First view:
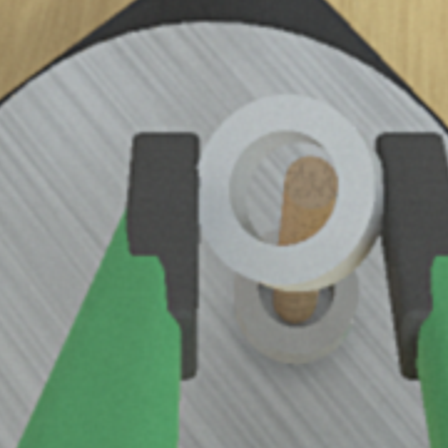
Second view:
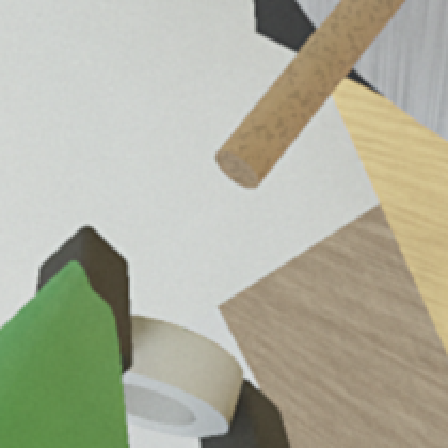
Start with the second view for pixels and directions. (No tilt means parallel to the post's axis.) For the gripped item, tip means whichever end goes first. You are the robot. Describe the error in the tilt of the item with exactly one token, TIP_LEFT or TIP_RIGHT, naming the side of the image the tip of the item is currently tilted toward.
TIP_LEFT
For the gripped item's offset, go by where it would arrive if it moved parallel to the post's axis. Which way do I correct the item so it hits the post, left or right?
left
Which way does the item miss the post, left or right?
right
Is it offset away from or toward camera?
Toward
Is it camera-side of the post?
Yes.
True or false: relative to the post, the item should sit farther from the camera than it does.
True
